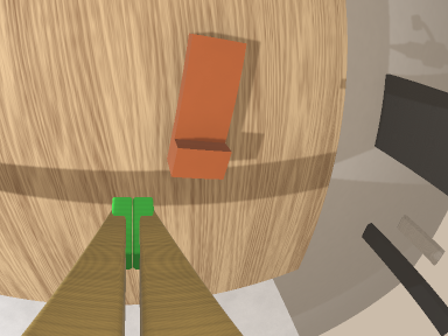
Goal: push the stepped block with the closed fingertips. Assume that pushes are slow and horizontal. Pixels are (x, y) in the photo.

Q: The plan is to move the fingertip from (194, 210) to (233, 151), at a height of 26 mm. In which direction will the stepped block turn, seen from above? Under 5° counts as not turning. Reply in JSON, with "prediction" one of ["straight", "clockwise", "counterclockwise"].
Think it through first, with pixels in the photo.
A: In the photo, it goes mostly up.
The center of mass is at (204, 117). Projected to the push's height, it's at (208, 123).
The push's line passes right of the center of mass.
Pushing up, right of the center of mass, turns it counterclockwise.
Answer: {"prediction": "counterclockwise"}
